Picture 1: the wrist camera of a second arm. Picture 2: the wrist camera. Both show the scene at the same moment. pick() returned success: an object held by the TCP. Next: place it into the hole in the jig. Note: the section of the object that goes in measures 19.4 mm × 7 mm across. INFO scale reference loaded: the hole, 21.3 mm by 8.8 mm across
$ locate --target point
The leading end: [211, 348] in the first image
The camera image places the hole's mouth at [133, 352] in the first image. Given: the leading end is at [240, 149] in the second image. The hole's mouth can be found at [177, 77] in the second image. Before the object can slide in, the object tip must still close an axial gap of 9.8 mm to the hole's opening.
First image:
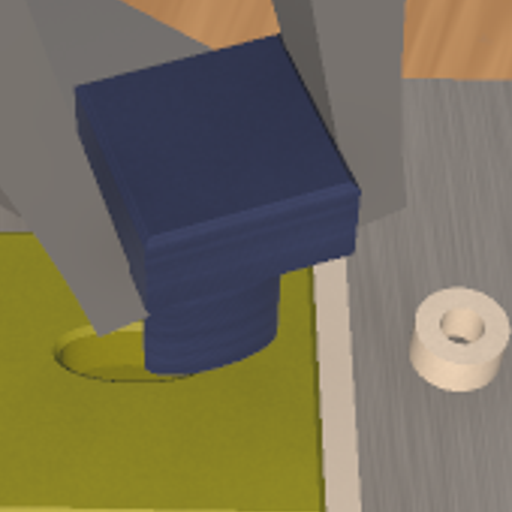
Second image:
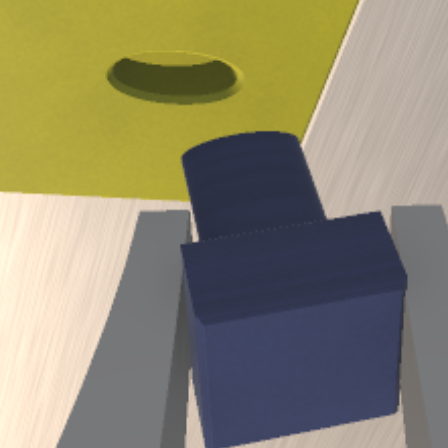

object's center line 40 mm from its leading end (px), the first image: [214, 157]
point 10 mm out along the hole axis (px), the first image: [135, 310]
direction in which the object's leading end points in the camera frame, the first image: [0.00, 0.54, 0.84]
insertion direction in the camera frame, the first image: [-0.05, 0.54, 0.84]
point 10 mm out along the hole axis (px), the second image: [189, 116]
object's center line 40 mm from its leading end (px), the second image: [296, 344]
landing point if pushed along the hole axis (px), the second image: [226, 111]
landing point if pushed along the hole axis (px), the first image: [207, 388]

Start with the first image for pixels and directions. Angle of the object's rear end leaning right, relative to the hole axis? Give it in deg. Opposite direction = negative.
-3

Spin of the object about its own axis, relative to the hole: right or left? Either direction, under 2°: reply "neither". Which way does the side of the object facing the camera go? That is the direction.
right

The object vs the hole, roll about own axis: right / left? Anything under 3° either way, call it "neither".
right

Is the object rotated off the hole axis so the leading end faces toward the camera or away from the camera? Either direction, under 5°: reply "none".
none

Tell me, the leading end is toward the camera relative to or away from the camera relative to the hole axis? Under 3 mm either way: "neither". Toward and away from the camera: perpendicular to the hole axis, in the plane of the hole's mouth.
toward

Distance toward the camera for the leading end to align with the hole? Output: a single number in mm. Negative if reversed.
-5.3

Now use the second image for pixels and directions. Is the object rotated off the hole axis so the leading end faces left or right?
right

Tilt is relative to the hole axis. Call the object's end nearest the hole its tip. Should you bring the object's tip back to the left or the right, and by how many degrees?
The left, 2°
